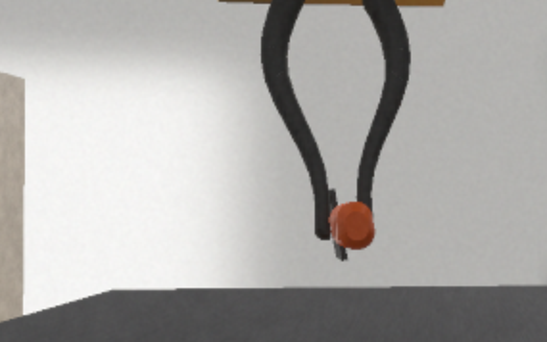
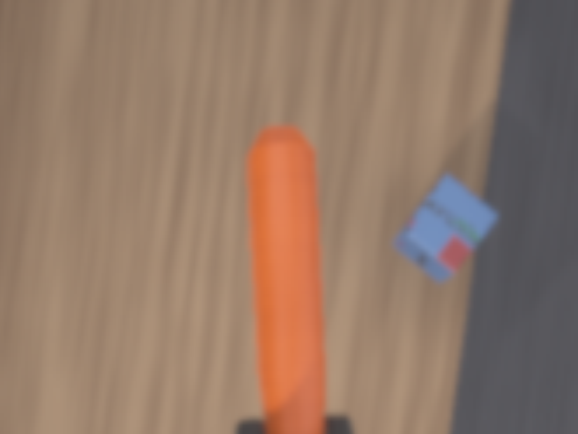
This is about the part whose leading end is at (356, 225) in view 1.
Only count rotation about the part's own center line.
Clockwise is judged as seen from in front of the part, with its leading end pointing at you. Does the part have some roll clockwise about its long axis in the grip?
no
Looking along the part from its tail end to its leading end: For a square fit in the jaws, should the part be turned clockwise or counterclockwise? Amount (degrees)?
counterclockwise, 10°
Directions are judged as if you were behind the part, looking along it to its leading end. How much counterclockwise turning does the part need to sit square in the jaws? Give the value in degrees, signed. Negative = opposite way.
+10
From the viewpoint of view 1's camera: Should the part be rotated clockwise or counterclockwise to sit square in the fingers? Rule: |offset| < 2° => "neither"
clockwise
